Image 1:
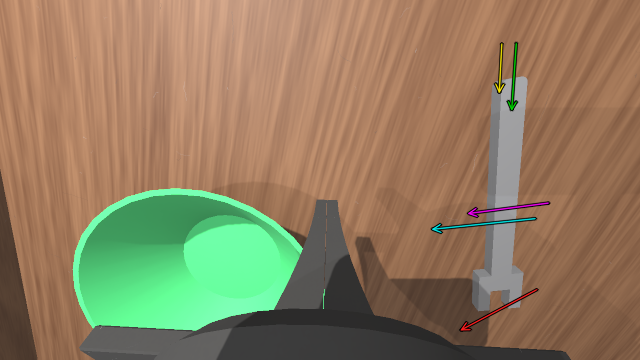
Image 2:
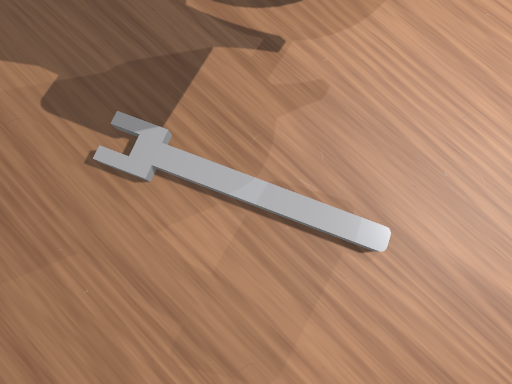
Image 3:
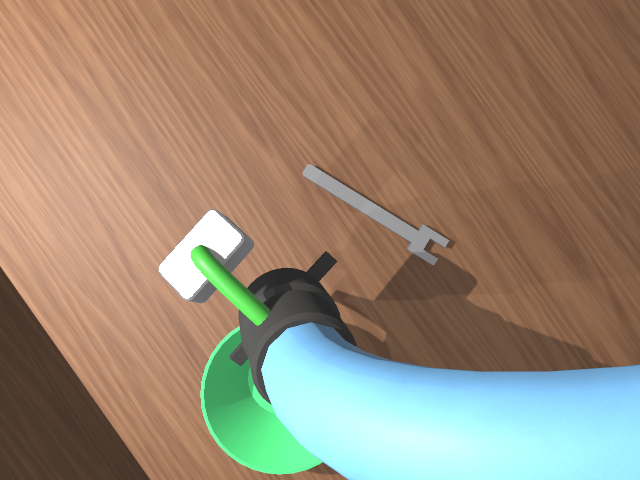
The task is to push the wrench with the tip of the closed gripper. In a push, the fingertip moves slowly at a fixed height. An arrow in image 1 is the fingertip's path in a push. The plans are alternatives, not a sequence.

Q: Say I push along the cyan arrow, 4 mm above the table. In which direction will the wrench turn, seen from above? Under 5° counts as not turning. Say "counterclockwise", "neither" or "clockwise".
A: clockwise

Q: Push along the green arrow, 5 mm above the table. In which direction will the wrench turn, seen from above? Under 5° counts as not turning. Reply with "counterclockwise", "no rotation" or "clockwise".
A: no rotation

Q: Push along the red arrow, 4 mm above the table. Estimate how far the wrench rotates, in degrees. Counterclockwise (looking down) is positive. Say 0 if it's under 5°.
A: -8
